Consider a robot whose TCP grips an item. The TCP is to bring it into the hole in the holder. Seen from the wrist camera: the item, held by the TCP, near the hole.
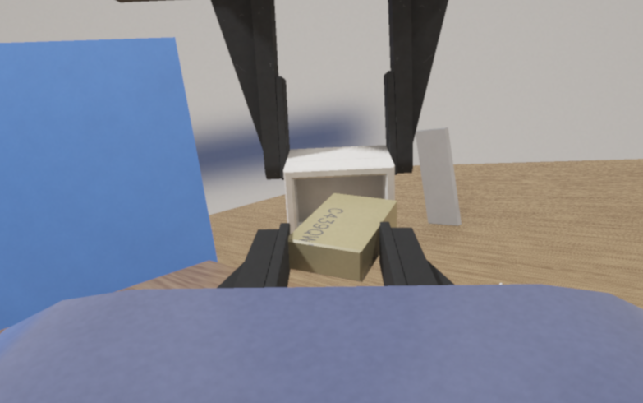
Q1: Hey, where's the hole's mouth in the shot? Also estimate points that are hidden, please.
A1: (340, 203)
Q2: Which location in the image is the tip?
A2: (365, 209)
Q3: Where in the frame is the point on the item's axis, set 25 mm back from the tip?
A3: (329, 253)
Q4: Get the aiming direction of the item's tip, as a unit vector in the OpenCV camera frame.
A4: [0.36, -0.29, 0.89]
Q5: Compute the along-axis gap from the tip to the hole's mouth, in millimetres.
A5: 4.3 mm
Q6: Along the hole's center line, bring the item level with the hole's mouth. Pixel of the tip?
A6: (364, 203)
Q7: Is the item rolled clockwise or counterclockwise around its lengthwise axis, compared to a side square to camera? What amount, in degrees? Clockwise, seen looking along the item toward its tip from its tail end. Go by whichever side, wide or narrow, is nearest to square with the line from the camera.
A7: Counterclockwise, 35.9 degrees
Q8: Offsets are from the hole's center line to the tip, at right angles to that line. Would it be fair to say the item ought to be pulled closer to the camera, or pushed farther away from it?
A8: pulled
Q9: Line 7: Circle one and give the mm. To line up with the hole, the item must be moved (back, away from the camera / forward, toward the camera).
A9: Forward, toward the camera, 0.7 mm
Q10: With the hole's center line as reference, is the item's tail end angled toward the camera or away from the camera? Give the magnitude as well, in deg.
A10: Away, 0.1 degrees
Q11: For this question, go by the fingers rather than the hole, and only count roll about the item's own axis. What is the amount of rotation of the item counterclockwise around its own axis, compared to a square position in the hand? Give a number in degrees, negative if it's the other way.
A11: 0.4
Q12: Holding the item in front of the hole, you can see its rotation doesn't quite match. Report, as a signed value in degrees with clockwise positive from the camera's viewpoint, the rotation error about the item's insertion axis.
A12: +2.0 degrees
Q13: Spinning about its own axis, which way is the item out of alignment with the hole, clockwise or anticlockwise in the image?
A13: It's out clockwise.
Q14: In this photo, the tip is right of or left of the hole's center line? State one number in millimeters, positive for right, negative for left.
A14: 6.2
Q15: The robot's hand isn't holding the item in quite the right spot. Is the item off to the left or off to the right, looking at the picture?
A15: It's off to the right.
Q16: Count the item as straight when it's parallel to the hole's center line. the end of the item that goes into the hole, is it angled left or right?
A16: right
